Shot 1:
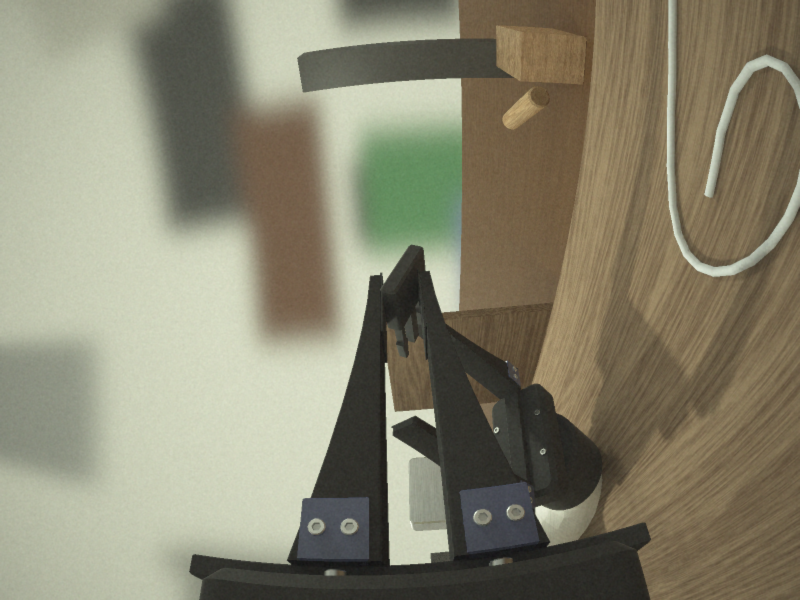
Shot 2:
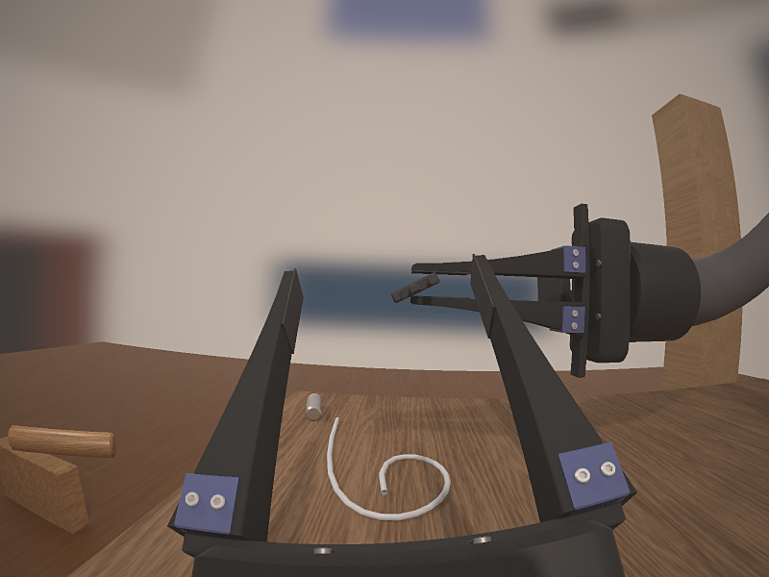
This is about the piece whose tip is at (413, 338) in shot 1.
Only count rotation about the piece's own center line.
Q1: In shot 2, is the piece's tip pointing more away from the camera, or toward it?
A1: Toward
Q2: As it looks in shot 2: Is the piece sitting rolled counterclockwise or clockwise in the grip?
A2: Counterclockwise
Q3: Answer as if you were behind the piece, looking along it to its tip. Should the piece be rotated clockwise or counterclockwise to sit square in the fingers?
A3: Counterclockwise
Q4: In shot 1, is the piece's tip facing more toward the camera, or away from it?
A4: Away
